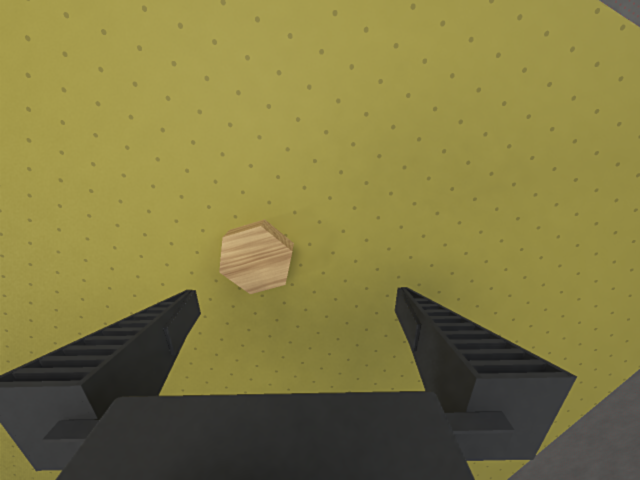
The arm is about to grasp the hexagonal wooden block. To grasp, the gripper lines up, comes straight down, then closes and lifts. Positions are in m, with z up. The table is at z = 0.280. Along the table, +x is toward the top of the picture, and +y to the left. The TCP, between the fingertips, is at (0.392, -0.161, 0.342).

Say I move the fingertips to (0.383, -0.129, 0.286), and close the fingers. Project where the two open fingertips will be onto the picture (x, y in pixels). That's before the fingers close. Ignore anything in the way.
(189, 266) and (330, 265)

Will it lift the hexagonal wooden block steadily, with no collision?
Yes.
